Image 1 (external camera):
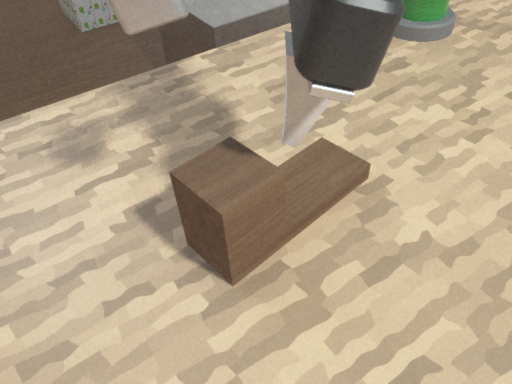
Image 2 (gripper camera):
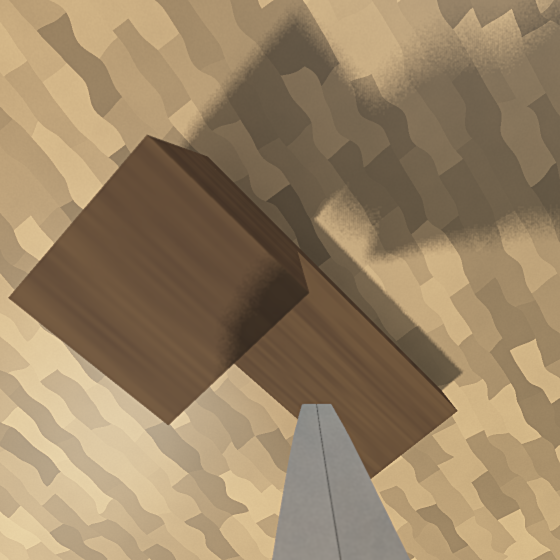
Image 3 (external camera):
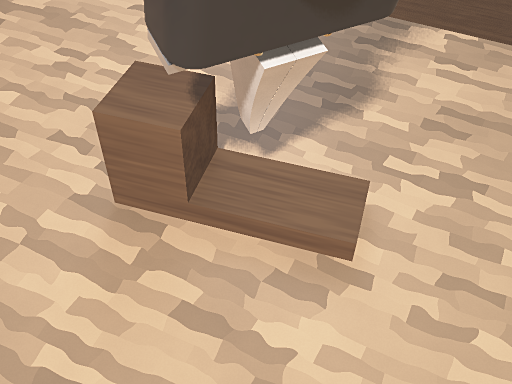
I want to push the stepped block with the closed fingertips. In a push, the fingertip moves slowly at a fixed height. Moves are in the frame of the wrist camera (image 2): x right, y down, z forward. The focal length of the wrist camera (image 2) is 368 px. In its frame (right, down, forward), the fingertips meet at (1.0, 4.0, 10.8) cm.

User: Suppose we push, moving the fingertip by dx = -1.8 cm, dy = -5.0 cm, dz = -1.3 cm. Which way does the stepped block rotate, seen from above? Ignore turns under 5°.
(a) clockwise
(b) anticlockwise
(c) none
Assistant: b

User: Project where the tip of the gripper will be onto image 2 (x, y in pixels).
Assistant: (249, 241)

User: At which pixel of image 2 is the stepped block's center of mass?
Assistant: (244, 302)

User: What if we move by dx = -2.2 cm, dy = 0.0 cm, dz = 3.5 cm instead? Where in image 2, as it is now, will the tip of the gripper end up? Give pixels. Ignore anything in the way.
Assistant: (249, 381)

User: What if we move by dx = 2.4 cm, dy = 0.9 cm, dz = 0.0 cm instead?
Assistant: (397, 446)

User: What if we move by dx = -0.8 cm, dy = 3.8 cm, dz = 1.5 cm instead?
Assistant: (287, 513)
